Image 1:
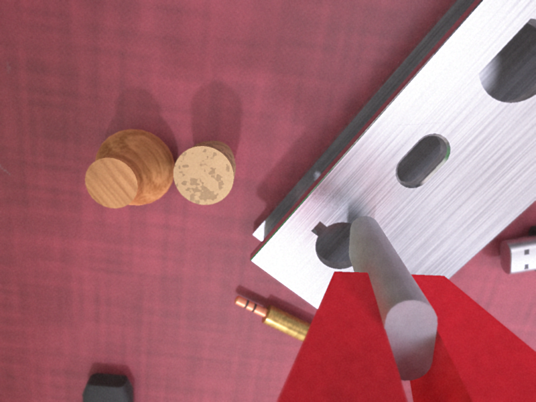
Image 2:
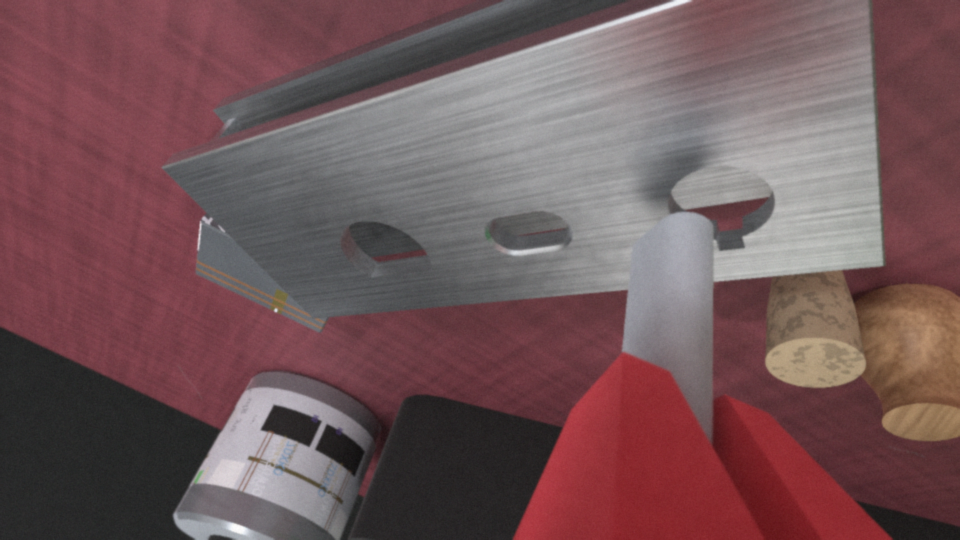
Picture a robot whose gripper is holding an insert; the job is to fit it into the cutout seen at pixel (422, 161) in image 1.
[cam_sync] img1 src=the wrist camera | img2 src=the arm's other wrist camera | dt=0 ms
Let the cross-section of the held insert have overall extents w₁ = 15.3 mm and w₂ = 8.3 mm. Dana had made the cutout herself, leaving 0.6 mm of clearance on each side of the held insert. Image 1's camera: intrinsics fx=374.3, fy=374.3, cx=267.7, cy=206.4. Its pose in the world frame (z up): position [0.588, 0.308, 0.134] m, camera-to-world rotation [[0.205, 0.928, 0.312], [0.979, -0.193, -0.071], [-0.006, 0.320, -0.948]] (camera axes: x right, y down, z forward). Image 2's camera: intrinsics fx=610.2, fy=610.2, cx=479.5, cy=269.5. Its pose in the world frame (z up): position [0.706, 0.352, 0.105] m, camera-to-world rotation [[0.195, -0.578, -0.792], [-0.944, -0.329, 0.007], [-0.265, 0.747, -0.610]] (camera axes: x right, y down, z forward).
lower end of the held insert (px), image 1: x=363, y=241
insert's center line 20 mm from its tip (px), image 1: x=376, y=269
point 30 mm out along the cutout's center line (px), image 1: x=476, y=190
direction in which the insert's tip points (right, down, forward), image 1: [0.09, -0.25, 0.96]
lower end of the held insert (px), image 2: x=671, y=240
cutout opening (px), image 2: x=527, y=234
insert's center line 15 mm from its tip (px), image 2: x=666, y=320
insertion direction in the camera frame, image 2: [0.27, -0.75, 0.61]
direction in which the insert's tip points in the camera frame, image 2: [0.21, -0.81, 0.54]
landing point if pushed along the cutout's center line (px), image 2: x=674, y=208
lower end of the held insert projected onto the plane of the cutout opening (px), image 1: x=358, y=231
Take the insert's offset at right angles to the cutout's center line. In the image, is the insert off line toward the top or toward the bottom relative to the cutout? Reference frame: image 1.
Toward the bottom
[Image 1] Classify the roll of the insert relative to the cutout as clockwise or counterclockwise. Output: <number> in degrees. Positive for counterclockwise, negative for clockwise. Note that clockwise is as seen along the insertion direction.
39
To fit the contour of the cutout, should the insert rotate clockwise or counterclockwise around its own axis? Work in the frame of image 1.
clockwise
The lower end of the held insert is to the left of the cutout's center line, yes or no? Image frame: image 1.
yes
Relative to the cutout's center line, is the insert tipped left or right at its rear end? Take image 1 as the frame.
left
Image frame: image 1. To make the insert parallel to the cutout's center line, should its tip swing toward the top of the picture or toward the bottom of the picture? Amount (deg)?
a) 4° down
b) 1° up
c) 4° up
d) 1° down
c
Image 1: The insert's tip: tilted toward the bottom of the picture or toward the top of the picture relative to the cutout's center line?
down
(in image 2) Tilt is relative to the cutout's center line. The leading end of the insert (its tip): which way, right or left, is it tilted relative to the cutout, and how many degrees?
Left, 3°
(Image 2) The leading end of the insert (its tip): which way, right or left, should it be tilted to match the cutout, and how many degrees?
Right, 3°
